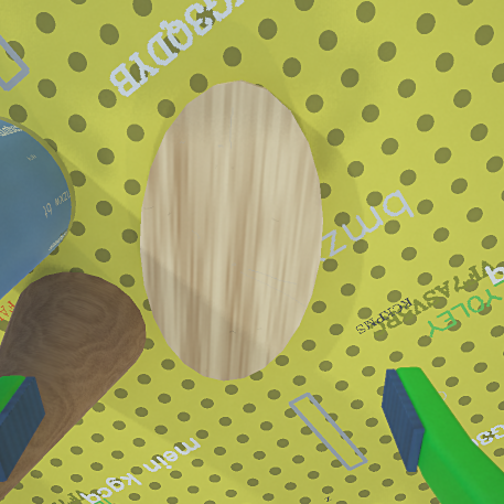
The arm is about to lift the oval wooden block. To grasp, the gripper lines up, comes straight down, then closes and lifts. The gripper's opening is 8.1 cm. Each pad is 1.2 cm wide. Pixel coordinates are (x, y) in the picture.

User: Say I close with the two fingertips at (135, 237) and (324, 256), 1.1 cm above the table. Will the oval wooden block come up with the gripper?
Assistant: Yes
